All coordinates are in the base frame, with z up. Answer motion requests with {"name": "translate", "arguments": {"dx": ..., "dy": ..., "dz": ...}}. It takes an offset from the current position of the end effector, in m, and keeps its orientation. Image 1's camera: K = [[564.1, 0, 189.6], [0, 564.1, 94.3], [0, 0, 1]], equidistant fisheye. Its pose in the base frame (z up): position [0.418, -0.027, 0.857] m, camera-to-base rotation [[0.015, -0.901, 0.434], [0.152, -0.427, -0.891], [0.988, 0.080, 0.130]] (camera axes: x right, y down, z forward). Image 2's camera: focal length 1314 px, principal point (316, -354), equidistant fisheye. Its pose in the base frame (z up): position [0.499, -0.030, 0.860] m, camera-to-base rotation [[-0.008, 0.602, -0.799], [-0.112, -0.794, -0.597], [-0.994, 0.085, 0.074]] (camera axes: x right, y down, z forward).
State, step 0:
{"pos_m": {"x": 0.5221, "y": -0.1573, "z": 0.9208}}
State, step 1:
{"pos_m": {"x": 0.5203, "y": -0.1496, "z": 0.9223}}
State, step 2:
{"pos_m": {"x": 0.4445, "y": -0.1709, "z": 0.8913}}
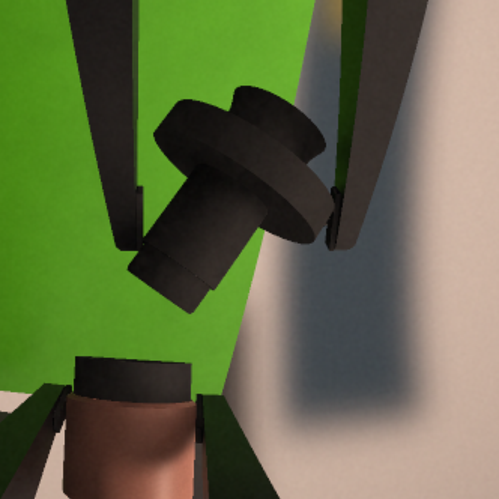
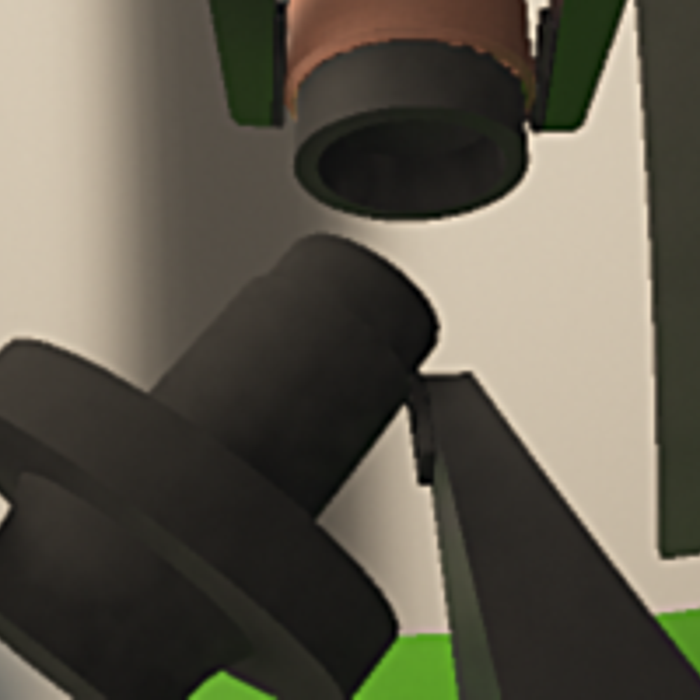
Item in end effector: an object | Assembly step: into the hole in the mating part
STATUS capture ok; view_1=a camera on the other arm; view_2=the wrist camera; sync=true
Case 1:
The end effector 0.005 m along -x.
{"name": "translate", "arguments": {"dx": -0.0050, "dy": 0.0000, "dz": 0.0000}}
